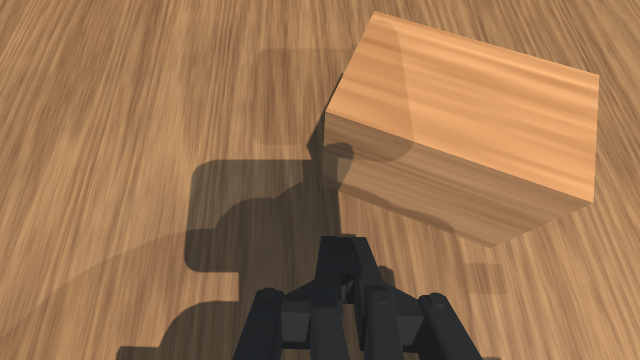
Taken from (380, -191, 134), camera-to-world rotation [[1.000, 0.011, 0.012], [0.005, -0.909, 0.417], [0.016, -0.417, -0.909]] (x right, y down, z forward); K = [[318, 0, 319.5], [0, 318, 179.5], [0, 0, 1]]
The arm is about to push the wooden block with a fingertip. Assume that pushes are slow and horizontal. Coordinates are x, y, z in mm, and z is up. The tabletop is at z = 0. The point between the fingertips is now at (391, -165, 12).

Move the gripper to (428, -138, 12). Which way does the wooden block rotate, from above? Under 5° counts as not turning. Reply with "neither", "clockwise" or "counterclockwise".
counterclockwise

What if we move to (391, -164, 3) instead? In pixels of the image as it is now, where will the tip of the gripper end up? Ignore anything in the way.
(341, 253)

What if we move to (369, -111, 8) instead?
(293, 136)
